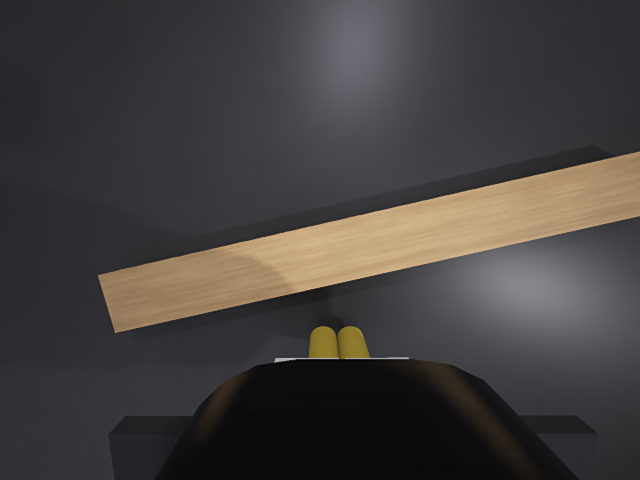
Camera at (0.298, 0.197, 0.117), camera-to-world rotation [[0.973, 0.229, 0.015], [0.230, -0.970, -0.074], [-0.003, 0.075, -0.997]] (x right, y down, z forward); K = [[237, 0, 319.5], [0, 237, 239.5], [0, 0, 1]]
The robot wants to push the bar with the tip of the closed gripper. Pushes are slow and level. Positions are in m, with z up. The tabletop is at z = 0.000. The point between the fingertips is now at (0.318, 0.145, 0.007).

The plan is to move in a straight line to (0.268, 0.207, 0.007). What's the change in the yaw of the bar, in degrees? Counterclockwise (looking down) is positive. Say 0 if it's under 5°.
-24
